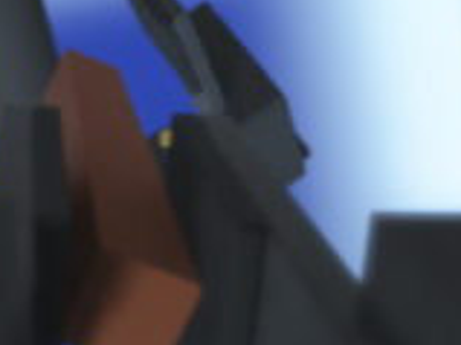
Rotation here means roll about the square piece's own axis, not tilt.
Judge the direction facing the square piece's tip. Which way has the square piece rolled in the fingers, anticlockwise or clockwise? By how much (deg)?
anticlockwise, 20°
